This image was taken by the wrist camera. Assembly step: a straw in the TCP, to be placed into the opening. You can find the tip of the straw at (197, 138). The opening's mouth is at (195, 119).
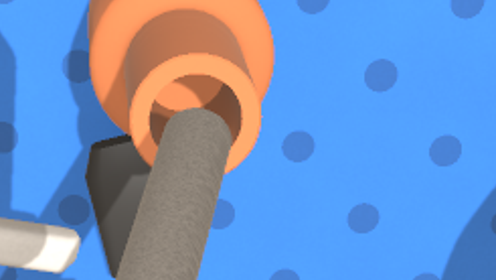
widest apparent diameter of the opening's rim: 94 px
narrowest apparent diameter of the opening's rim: 89 px
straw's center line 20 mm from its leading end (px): (176, 209)
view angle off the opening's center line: 17 degrees
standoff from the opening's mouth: 13.1 mm
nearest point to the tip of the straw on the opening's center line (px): (201, 145)
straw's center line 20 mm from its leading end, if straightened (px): (207, 182)
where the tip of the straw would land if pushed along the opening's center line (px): (191, 113)

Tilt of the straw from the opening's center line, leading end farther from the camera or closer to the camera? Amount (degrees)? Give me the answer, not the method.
10 degrees closer

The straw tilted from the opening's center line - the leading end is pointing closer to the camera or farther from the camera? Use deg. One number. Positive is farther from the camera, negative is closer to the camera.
-10

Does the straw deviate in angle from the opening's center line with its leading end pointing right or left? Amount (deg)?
15 degrees right

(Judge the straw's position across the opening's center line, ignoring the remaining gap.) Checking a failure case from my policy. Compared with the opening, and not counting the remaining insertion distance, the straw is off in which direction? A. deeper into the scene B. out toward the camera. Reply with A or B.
B

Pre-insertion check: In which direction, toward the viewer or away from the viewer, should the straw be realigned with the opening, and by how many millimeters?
Away from the viewer, 1.2 mm
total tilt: 18 degrees
